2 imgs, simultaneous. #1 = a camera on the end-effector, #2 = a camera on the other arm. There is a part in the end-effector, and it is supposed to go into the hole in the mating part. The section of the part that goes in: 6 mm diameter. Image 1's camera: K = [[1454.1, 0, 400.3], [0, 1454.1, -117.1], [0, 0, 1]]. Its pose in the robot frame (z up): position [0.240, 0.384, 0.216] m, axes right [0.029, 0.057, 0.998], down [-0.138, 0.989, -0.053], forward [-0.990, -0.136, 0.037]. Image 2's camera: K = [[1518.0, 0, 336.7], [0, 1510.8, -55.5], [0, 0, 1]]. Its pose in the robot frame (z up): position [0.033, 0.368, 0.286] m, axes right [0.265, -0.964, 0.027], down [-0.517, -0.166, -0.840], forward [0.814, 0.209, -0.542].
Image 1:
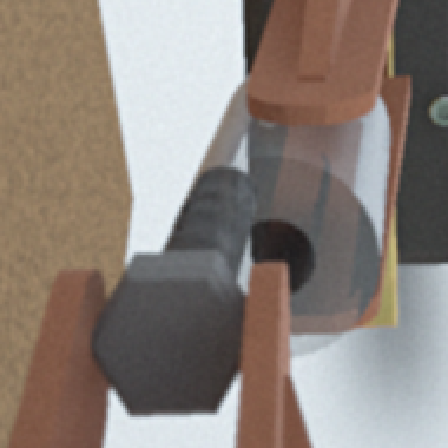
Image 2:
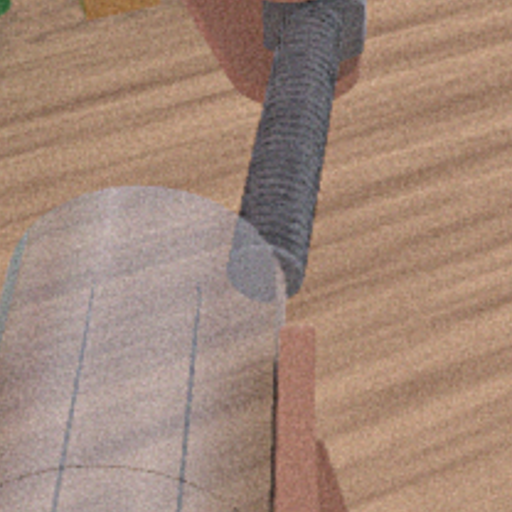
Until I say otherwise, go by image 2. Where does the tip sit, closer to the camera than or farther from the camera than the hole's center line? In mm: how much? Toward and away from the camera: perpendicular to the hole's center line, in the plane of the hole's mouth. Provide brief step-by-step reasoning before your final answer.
Image 2: tip at (264,276), hole at (146,296)
Image 1: tip at (224,197), hole at (273,258)
Let g be the gap along the axis, d the offset away from image 2's camera, and s the offset to the right in image 2
s ≈ 8.4 mm
In image 2 it looks 2.4 mm out along the axis: 0.68 g - 0.73 d + 0.04 s = 2.4
In image 1 it looks -5.5 mm across the axis (right is positive): -0.93 d - 0.37 s = -5.5
Solving: g = 5.8 mm, d = 2.6 mm
Answer: 2.6 mm farther
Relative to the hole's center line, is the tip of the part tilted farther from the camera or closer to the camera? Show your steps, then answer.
Tip at (264,276)
30 mm back along its center line: (310,41)
If it were straight, that would be at (273,54)
The difference has a component of 17.0 px closer to the camera
At about 9.18 px/mm, that's 17.0 / 9.18 = 1.9 mm
Its back end leans asin(1.9 / 30) = 4° that way, so its tip points farther from the camera
Answer: Farther
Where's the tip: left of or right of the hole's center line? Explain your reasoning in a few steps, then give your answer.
Tip at (264,276), hole at (146,296)
Gap along the axis ≈ 5.7 mm
Pushed straight in, it lands at (262,331)
Its miss has a component of 119.1 px right
Scale that way ≈ 14.26 px/mm
Offset = 119.1 / 14.26 = 8.4 mm
Answer: Right
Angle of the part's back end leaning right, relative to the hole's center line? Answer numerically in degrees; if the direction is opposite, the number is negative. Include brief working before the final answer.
Tip at (264,276)
30 mm back along its center line: (310,41)
If it were straight, that would be at (273,54)
The difference has a component of 35.0 px right
At about 10.97 px/mm, that's 35.0 / 10.97 = 3.2 mm
Its back end leans asin(3.2 / 30) = 6° that way, so its tip points left
Answer: 6
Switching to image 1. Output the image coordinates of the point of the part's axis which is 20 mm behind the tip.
(199,266)
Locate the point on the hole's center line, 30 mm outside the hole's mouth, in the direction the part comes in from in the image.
(229,428)
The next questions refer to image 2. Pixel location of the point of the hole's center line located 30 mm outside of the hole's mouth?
(178,58)
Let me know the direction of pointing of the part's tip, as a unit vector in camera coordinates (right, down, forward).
[-0.10, 0.53, -0.84]
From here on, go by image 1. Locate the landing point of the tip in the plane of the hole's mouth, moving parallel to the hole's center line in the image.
(233,175)
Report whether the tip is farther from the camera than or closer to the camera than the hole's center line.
Closer
